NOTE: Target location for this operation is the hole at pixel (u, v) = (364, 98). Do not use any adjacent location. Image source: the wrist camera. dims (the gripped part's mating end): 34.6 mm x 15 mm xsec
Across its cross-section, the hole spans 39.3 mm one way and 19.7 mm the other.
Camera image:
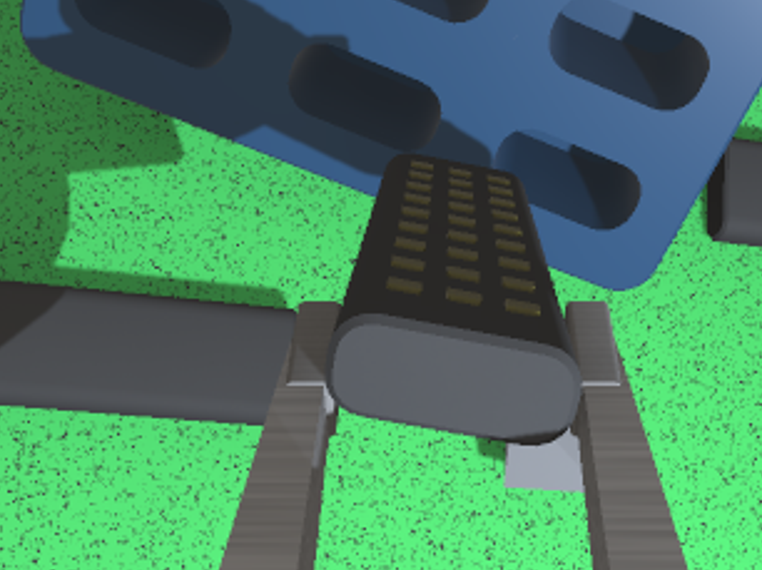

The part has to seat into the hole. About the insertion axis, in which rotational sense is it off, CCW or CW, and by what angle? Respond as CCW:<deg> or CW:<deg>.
CCW:11
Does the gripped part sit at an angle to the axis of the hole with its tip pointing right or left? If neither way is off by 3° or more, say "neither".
neither
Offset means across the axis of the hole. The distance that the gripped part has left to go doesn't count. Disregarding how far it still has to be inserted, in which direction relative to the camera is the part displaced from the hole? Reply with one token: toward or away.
away
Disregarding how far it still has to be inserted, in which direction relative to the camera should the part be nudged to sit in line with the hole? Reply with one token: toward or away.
toward
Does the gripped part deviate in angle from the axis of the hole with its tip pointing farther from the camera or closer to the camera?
farther
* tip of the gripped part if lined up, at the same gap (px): (350, 129)
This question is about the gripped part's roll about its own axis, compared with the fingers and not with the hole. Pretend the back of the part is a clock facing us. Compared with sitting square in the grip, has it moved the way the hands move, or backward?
It has moved the way the hands move, 11°.
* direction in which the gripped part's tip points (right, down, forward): [0.00, -0.35, 0.94]
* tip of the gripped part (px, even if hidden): (453, 191)
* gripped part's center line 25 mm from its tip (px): (453, 214)
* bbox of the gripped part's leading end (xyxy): [386, 158, 520, 224]
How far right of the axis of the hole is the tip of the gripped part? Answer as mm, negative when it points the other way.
28.0
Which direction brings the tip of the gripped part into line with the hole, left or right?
left
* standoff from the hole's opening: 20.6 mm
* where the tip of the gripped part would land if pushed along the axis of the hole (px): (461, 157)
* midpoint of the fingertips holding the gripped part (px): (453, 326)
